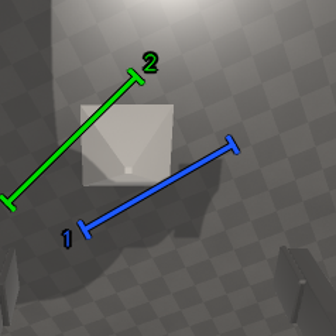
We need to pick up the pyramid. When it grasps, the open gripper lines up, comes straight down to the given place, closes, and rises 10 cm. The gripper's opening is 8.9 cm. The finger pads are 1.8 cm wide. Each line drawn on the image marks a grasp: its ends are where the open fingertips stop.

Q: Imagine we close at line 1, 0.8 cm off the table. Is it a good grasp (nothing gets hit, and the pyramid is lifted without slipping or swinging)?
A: No.
